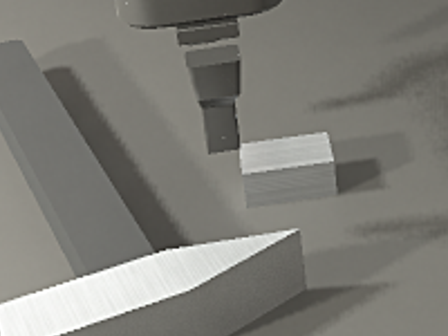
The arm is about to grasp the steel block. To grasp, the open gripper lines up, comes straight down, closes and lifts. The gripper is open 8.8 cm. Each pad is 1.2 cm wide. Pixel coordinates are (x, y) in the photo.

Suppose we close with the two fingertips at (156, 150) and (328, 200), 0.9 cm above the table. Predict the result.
It slips out as the fingers close.
